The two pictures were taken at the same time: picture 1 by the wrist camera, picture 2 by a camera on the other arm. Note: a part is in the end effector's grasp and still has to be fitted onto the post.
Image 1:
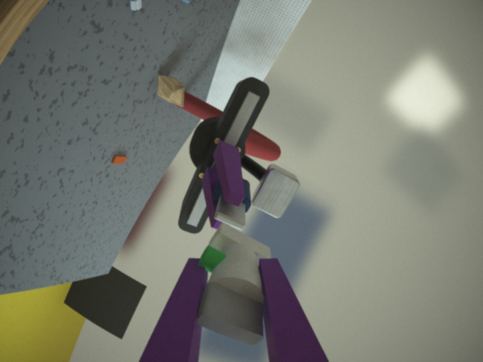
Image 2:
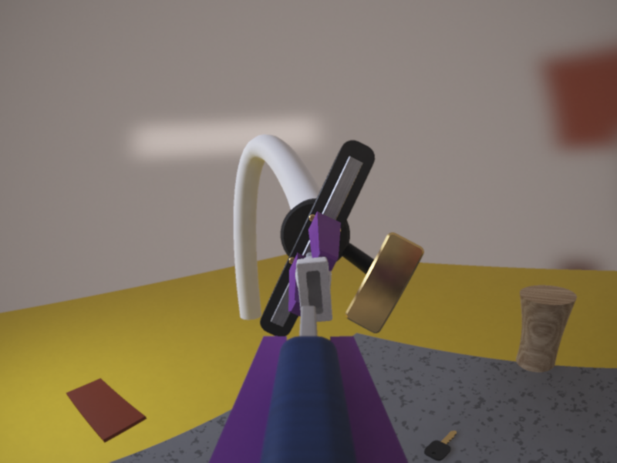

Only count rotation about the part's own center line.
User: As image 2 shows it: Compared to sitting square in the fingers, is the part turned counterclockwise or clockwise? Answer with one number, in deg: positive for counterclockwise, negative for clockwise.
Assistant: 30
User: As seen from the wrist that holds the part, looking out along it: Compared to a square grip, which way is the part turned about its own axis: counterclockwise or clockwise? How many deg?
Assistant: 30° clockwise
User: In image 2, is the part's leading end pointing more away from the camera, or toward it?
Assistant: toward
